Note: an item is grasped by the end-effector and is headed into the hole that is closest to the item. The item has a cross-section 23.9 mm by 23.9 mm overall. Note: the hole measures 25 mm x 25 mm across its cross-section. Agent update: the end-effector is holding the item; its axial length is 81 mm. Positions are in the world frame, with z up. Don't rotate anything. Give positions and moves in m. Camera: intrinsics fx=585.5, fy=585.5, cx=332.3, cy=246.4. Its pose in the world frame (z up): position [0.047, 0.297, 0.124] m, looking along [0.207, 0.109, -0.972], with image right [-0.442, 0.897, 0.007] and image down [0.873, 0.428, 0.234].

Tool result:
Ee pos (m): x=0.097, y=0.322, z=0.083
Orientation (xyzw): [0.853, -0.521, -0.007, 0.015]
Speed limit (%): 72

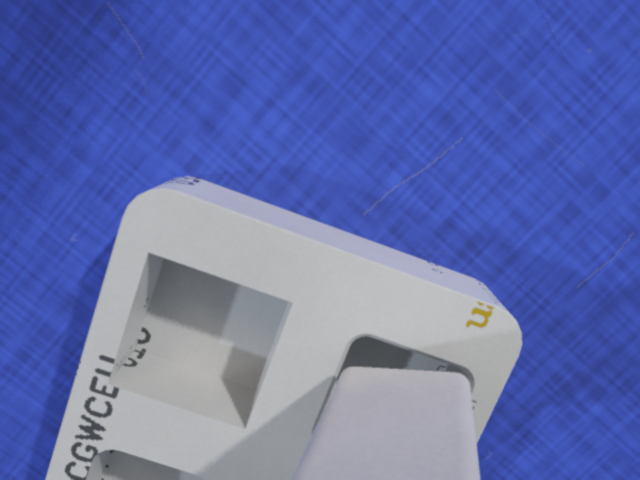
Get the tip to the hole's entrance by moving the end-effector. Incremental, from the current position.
x=0.000, y=-0.002, z=-0.006
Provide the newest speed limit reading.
72%
